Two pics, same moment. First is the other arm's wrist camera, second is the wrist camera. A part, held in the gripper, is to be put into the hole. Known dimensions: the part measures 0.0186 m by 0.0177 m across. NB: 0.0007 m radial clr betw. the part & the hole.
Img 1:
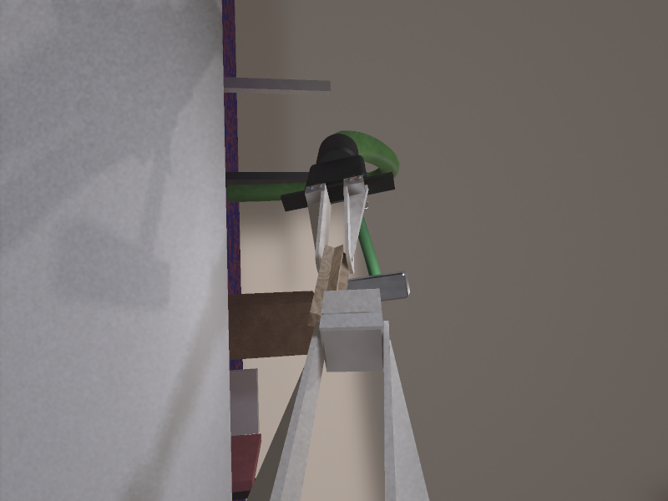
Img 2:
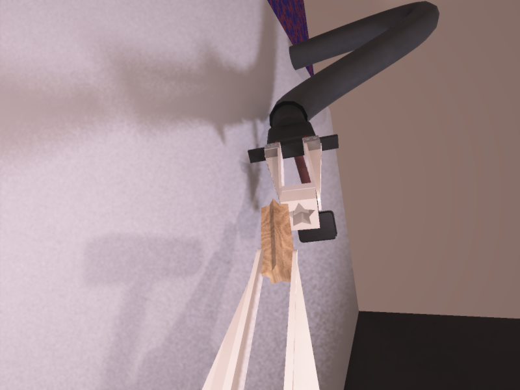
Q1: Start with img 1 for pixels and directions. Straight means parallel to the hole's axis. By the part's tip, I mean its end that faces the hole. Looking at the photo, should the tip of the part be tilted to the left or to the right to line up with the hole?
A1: To the right.

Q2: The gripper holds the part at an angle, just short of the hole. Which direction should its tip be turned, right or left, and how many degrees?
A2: Right, 3 degrees

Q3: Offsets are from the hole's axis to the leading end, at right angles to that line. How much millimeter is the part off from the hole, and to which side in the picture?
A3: 14.2 mm to the left

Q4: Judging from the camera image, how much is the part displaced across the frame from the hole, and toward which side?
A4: 14.2 mm toward the left

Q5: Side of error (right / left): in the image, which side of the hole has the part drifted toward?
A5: Left

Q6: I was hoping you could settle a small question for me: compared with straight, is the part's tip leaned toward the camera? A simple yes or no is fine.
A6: No

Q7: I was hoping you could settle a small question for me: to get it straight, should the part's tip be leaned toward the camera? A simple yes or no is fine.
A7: Yes

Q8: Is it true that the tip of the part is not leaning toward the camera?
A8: Yes

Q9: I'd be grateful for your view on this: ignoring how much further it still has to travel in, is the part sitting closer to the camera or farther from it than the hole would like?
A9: farther

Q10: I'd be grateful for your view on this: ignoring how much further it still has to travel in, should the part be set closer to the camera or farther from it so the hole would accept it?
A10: closer
